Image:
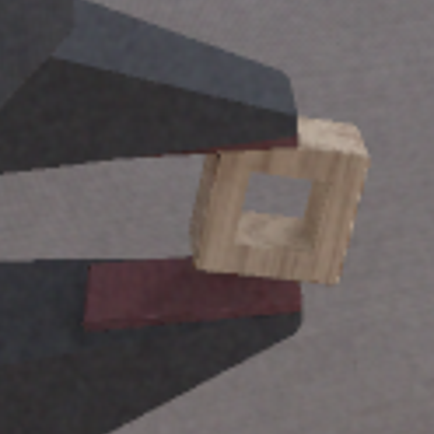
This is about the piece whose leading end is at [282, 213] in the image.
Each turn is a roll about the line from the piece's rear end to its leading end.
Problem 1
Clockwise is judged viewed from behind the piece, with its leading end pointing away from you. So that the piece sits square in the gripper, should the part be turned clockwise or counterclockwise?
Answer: Clockwise
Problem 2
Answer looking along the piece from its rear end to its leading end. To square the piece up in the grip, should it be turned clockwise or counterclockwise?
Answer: Clockwise
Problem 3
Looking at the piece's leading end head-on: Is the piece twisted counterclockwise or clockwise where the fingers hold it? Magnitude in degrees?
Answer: Clockwise, 14 degrees
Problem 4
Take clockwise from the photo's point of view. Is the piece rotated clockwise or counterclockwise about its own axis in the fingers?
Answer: Clockwise
